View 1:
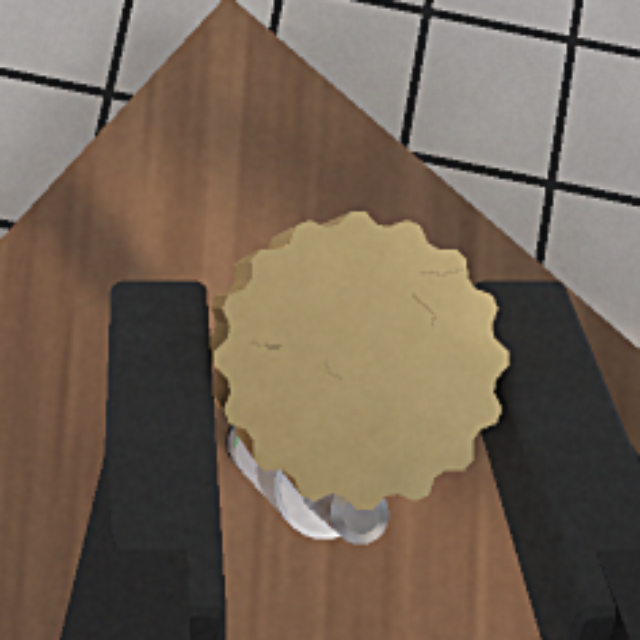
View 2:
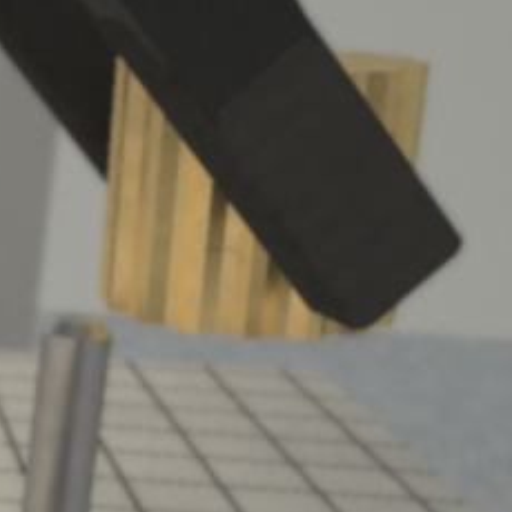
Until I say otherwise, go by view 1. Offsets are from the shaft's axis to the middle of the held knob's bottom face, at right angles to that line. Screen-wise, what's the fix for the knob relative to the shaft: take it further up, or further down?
Take it further down on the screen.

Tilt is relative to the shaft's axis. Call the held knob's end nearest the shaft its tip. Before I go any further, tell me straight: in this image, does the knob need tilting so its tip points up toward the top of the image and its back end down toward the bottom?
No

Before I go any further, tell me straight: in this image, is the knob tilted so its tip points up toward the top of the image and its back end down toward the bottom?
Yes

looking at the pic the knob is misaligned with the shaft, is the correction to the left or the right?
to the right
